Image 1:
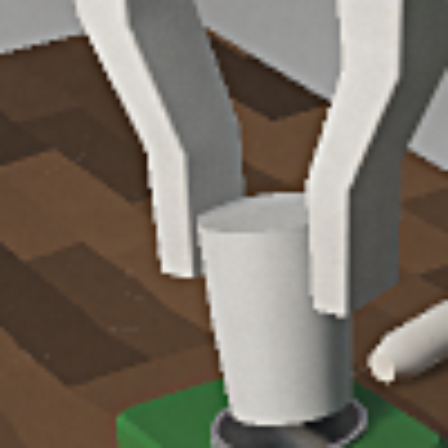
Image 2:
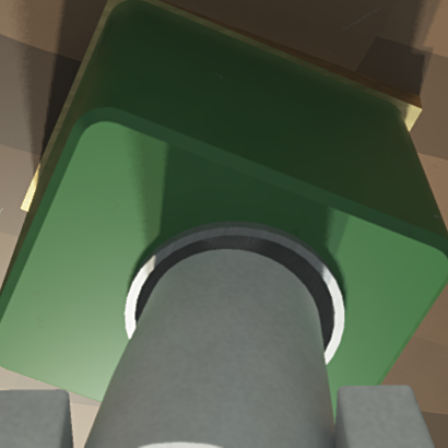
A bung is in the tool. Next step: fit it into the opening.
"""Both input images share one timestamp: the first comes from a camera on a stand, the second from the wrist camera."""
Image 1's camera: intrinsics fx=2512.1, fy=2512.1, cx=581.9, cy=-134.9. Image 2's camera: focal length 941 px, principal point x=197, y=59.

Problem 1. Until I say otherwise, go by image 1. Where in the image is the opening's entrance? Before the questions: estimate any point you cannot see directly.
x=289, y=422

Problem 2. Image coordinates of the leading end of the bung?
x=292, y=403

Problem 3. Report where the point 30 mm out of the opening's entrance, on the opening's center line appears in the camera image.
x=279, y=286

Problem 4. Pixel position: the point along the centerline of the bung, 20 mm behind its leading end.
x=281, y=309

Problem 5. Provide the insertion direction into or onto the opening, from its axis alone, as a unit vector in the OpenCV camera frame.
[0.04, 0.97, 0.23]

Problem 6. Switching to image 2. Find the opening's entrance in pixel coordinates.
x=234, y=319

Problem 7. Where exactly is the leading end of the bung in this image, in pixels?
x=232, y=325

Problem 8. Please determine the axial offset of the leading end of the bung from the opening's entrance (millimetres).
3.5

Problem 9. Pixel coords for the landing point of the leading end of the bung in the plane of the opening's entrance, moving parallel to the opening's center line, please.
x=232, y=310

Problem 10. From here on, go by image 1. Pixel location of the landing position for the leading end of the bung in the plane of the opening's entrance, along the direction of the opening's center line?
x=293, y=418

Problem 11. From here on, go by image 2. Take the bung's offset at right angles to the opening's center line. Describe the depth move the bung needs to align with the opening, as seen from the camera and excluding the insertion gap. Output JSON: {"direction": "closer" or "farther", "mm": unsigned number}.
{"direction": "farther", "mm": 1.8}

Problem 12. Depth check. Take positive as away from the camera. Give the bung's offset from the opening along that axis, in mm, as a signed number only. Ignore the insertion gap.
-1.8

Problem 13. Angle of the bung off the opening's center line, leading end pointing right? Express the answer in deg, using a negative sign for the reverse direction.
+6

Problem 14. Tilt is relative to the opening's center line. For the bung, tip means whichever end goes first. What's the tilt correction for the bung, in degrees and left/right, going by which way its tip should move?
6° left

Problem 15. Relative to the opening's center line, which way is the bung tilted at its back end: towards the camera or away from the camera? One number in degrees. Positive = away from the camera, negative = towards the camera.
-4

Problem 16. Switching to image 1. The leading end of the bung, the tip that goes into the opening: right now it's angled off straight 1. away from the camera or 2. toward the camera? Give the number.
2

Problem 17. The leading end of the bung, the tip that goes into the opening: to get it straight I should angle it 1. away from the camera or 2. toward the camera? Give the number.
1
